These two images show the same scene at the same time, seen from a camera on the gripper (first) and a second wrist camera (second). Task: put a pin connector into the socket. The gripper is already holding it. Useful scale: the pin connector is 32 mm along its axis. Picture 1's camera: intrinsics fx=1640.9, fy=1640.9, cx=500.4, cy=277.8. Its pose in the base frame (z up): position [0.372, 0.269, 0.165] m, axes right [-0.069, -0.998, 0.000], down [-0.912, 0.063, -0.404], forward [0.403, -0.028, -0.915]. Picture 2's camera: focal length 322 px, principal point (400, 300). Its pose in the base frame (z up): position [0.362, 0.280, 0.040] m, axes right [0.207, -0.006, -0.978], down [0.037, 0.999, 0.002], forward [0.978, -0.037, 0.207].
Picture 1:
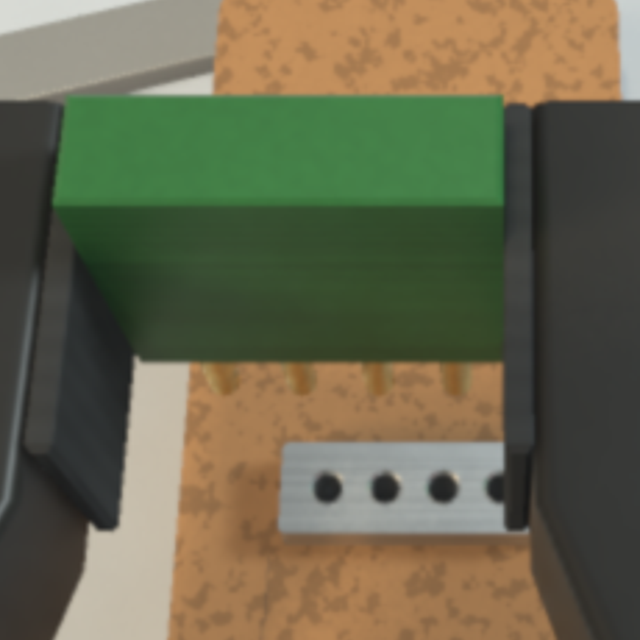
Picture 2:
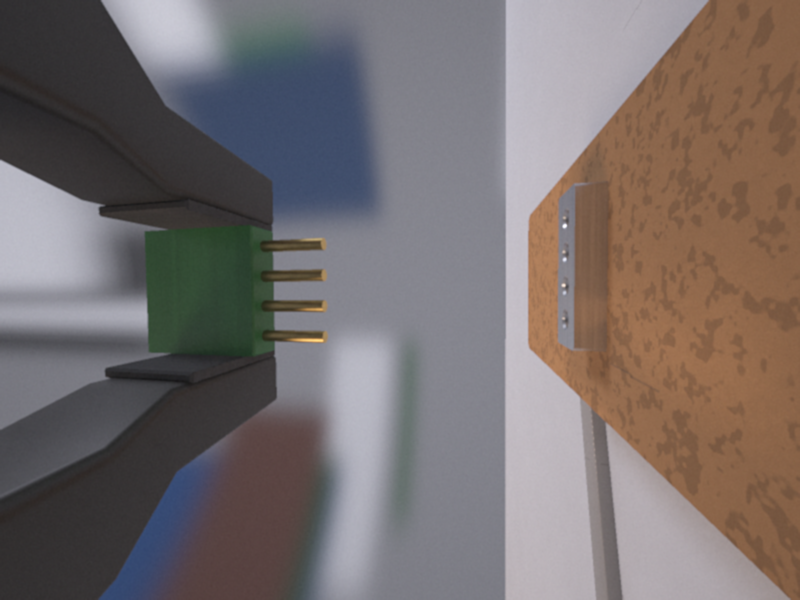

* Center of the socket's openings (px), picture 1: (413, 487)
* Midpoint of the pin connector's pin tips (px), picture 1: (341, 381)
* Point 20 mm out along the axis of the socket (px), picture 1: (401, 412)
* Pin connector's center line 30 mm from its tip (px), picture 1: (286, 170)
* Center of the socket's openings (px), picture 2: (565, 269)
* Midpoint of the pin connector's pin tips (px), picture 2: (324, 290)
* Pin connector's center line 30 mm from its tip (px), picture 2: (172, 291)
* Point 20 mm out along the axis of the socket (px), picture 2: (433, 272)
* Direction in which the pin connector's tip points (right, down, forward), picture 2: [0.98, 0.00, -0.21]
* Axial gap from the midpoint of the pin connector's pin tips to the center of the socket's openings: 37 mm
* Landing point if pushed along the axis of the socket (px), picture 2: (573, 288)
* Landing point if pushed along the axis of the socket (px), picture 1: (379, 531)
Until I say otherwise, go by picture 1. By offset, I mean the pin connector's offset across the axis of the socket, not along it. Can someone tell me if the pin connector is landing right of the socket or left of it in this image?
It's landing left of it.
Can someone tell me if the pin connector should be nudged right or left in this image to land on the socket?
It should be nudged right.
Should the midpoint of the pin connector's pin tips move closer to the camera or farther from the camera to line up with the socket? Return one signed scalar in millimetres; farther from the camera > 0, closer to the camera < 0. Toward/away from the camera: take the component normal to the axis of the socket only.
3
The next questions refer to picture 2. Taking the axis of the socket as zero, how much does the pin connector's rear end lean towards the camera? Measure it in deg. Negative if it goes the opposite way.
0.0
